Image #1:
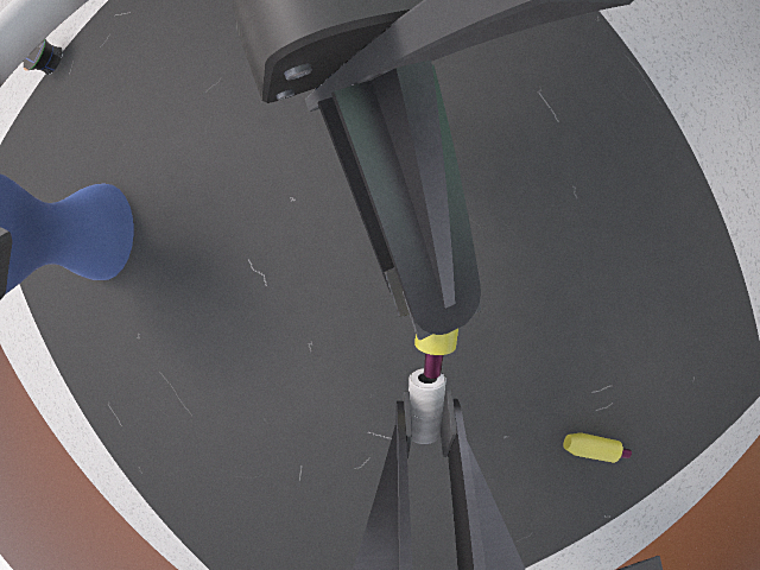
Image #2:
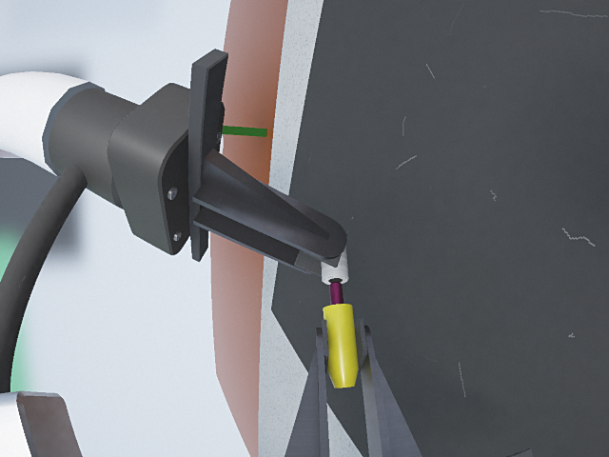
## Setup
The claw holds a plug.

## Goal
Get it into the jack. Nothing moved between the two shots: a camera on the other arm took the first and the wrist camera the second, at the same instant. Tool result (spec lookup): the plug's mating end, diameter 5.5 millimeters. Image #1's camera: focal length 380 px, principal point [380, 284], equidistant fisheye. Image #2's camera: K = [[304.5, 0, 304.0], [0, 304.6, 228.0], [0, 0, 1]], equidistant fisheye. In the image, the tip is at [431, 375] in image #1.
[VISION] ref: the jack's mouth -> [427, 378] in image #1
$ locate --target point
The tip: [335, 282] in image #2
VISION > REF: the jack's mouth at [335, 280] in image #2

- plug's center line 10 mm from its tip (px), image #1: [435, 347]
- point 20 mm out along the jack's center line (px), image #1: [431, 321]
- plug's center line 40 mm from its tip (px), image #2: [343, 375]
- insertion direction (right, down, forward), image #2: [-0.02, -0.86, 0.51]
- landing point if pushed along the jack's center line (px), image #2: [335, 281]
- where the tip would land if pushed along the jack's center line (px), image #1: [431, 377]

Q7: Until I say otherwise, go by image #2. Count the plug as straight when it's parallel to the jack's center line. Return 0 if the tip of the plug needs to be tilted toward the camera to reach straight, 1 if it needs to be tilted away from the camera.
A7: 1

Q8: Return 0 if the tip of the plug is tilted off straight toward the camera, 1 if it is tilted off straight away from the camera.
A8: 0

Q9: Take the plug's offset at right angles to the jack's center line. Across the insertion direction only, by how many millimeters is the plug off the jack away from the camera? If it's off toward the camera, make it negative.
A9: +1.4 mm

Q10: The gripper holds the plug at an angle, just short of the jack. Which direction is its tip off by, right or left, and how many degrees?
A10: Left, 2 degrees
